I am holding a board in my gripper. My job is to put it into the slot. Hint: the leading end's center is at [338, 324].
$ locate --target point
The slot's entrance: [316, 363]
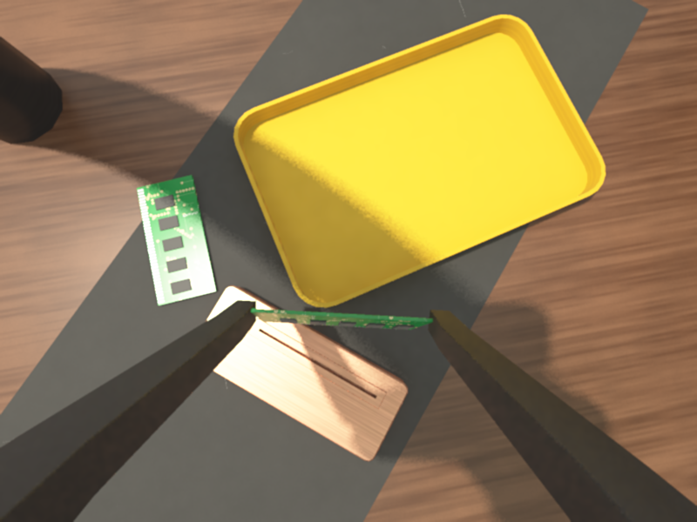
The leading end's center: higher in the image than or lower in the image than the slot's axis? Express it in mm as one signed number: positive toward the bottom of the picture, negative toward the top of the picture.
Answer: -23
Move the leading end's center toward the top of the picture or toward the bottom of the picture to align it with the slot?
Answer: Down
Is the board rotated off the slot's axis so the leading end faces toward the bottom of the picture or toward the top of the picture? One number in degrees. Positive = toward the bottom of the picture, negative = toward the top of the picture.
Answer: +10
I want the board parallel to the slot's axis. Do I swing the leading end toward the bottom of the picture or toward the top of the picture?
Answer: Up
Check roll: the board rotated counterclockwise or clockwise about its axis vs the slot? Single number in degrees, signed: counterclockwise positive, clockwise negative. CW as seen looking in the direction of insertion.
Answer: +26
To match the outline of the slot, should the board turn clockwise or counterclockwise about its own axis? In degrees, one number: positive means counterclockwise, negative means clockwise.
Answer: -26
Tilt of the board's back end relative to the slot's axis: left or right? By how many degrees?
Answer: Right, 5°
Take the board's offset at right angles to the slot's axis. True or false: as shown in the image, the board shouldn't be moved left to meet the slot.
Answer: False
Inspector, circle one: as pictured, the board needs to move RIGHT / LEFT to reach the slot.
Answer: Left
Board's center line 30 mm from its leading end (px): [343, 317]
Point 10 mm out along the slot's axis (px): [315, 366]
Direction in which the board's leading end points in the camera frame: [-0.10, 0.29, 0.95]
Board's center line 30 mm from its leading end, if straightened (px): [336, 328]
